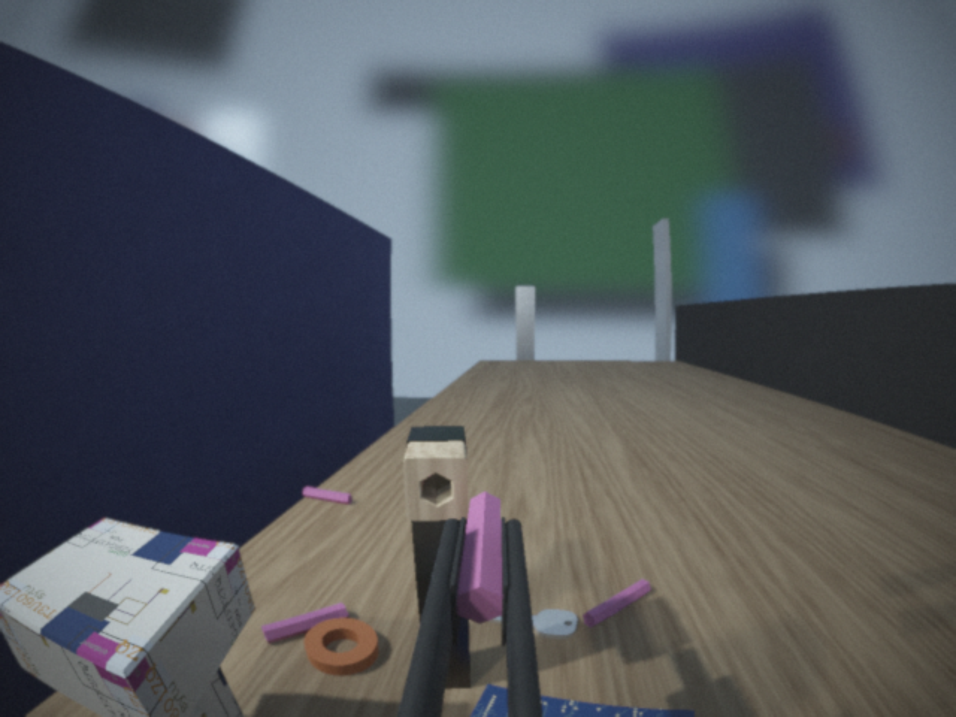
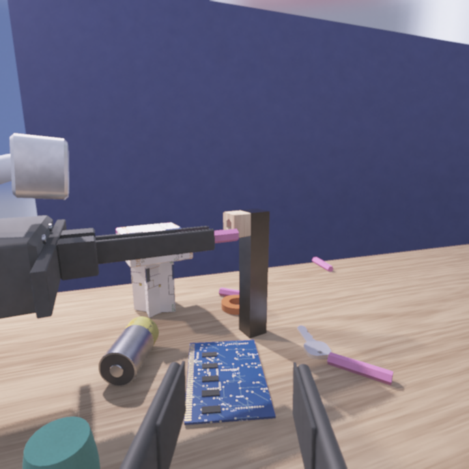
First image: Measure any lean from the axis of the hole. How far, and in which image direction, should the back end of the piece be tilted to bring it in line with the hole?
6° to the right
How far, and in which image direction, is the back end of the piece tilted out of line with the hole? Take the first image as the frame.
6° to the left
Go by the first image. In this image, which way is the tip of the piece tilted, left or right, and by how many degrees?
Right, 6 degrees
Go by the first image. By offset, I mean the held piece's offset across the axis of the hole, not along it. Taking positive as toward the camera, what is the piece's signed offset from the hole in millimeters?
-5.9 mm
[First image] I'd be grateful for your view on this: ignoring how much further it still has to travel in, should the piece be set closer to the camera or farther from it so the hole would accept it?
closer
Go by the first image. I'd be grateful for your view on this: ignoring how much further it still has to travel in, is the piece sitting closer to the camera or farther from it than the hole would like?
farther
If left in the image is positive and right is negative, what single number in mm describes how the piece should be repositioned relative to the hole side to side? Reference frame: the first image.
+12.8 mm
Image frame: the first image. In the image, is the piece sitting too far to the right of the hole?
Yes
